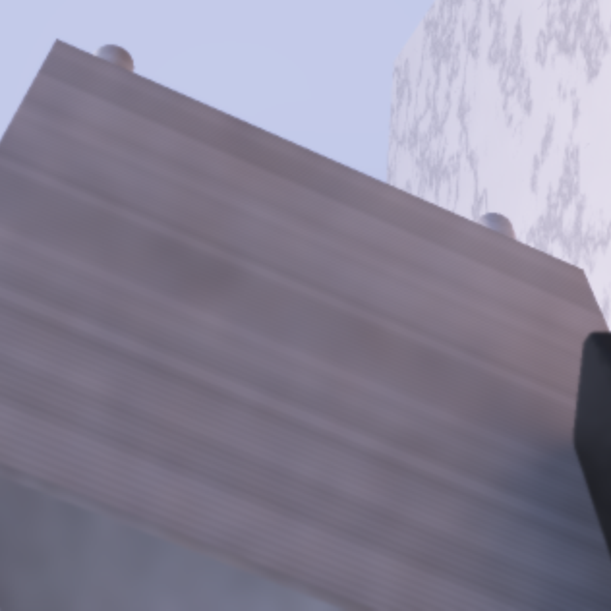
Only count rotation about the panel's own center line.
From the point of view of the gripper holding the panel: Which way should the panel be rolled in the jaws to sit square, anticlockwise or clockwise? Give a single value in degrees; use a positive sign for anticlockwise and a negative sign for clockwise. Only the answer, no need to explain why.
25

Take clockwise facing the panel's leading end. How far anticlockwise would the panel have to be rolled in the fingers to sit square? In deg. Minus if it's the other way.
-25

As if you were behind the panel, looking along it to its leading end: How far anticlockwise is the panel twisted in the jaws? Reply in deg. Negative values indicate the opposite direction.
-25
